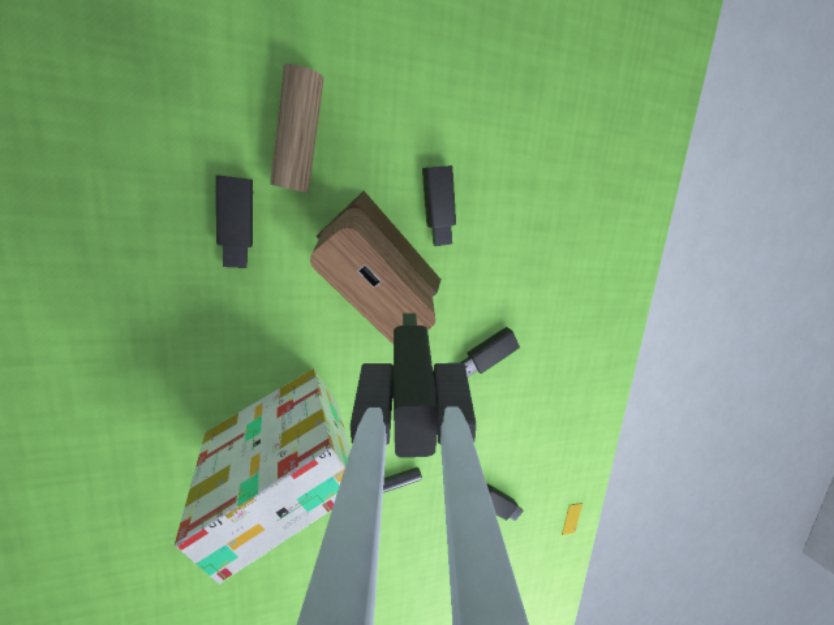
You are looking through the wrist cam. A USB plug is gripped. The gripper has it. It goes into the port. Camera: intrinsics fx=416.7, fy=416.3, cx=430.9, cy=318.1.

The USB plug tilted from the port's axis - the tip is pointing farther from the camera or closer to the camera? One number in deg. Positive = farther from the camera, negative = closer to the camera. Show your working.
If it were straight, the USB plug would be seen about 33° from end-on
It's seen about 32° from end-on
Its rear end leans 33 - 32 = 1° closer to the camera, so its tip points farther from the camera
=> 1
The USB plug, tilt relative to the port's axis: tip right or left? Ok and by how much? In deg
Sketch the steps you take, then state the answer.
Tip at [409, 328]
30 mm back along its center line: [412, 385]
If it were straight, that would be at [410, 386]
The difference has a component of 1.9 px right
At about 3.62 px/mm, that's 1.9 / 3.62 = 0.5 mm
Its rear end leans asin(0.5 / 30) = 1° that way, so its tip points left
=> 1° left
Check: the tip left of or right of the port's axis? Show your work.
Tip at [409, 328], port at [369, 276]
Gap along the axis ≈ 85.1 mm
Pushed straight in, it lands at [407, 237]
Its miss has a component of 34.6 px right
Scale that way ≈ 1.92 px/mm
Offset = 34.6 / 1.92 = 18.0 mm
=> Right
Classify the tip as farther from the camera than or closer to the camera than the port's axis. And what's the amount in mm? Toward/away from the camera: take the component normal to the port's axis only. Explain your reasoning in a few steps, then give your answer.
Tip at [409, 328], port at [369, 276]
Gap along the axis ≈ 85.1 mm
Pushed straight in, it lands at [407, 237]
Its miss has a component of 42.0 px closer to the camera
Scale that way ≈ 1.77 px/mm
Offset = 42.0 / 1.77 = 23.7 mm
=> 23.7 mm closer
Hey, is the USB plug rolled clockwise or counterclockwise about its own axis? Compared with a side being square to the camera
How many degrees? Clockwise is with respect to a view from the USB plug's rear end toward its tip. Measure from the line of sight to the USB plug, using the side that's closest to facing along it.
3° clockwise
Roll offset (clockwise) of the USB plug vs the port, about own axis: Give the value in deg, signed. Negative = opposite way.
39
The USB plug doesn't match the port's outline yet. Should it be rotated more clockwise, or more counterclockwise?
It should be rotated more counterclockwise.
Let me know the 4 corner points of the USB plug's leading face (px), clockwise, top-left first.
[402, 312], [416, 312], [415, 342], [402, 342]
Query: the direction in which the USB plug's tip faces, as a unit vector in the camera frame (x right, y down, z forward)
[-0.08, -0.51, 0.86]
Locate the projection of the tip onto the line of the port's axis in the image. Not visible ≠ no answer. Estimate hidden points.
[353, 379]
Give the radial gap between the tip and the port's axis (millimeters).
29.8
